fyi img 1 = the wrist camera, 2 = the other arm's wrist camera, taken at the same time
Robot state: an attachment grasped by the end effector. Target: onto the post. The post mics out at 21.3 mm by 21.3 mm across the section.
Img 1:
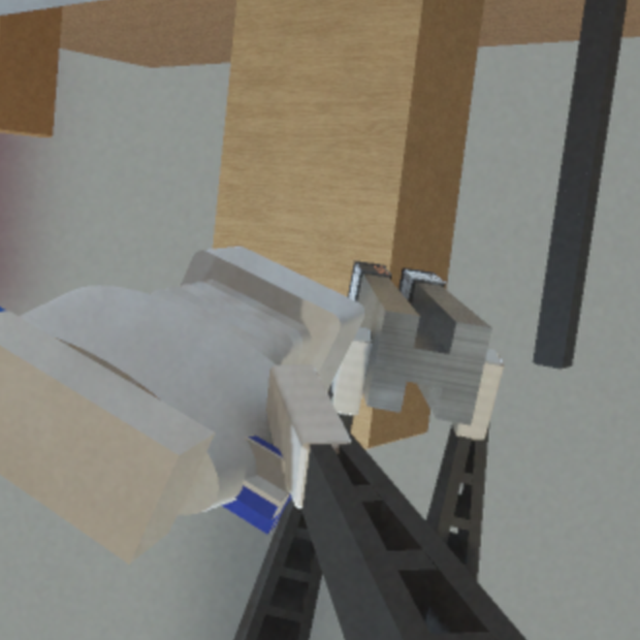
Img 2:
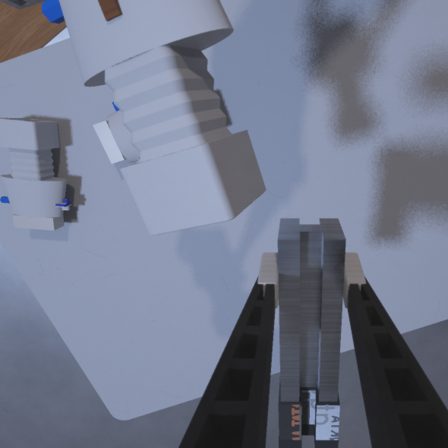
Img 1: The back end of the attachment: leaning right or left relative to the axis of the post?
Left
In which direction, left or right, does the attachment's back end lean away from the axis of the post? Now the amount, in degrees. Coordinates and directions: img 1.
Left, 15 deg
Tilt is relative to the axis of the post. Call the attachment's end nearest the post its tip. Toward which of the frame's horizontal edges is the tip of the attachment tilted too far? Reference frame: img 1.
Toward the bottom edge
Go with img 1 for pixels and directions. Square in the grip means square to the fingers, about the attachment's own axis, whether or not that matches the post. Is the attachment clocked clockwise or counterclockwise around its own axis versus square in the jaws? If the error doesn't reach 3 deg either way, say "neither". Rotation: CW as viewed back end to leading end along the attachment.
Clockwise
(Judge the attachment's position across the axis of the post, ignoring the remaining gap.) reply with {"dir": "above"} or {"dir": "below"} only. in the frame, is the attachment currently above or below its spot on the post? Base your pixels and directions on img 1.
{"dir": "above"}
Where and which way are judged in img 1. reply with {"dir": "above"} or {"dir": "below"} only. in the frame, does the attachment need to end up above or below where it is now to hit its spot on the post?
{"dir": "below"}
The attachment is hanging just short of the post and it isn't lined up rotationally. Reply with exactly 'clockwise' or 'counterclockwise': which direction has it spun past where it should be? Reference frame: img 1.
clockwise
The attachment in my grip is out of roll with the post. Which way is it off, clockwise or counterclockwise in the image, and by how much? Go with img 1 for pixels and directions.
Clockwise, by 15°.
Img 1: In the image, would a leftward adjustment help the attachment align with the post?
No
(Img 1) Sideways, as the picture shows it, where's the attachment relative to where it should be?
Too far left
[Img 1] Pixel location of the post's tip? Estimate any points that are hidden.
(428, 368)
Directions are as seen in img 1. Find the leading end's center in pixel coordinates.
(269, 339)
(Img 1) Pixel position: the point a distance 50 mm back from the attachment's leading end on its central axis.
(177, 378)
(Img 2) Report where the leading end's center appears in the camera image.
(211, 211)
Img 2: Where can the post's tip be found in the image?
(310, 227)
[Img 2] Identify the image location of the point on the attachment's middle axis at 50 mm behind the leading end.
(152, 53)
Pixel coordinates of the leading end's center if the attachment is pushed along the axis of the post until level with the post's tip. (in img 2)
(213, 226)
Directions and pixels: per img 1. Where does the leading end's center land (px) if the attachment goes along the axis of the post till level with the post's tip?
(269, 334)
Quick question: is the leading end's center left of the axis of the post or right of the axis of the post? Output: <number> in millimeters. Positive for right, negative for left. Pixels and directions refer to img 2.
-33.0
